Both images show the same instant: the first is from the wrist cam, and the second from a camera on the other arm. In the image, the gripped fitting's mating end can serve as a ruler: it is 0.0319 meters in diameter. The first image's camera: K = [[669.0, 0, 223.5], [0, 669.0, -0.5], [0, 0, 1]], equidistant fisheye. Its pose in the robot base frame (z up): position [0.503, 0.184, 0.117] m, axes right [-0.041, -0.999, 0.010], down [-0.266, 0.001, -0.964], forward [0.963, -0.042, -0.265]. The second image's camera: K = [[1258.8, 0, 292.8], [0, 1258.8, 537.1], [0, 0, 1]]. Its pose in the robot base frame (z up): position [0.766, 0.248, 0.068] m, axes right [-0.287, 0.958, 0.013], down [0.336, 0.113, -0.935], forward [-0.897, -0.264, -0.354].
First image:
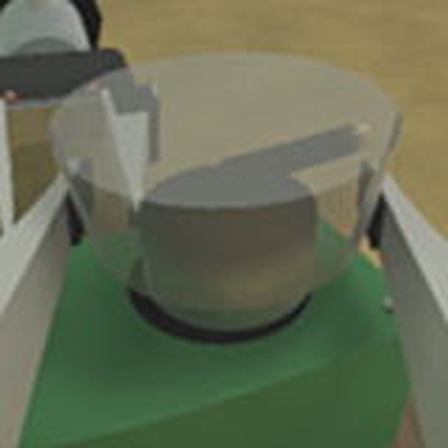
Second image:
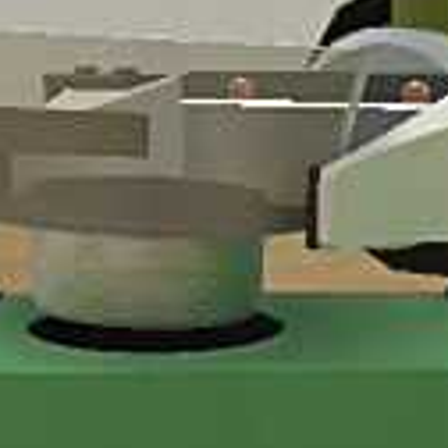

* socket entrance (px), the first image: (219, 281)
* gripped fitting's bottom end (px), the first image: (229, 276)
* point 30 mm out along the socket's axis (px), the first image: (220, 146)
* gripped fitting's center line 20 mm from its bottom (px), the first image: (226, 187)
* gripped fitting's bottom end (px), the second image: (147, 305)
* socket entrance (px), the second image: (156, 325)
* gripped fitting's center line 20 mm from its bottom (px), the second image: (148, 156)
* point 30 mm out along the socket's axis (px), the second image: (151, 96)
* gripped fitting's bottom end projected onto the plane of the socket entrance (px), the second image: (148, 322)
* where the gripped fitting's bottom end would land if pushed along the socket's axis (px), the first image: (229, 286)

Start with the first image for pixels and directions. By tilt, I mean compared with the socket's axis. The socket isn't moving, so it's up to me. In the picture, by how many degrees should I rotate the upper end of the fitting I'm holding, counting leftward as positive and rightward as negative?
-2.3°

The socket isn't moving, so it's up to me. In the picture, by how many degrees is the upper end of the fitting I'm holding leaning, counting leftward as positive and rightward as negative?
2.3°

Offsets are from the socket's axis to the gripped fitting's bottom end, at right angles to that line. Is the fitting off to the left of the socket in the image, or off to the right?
It's off to the right.

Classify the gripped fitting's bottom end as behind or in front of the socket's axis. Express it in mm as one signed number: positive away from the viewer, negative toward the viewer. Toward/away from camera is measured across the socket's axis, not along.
-1.3

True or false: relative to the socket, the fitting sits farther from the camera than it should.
False

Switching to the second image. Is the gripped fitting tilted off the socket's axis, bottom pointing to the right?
no
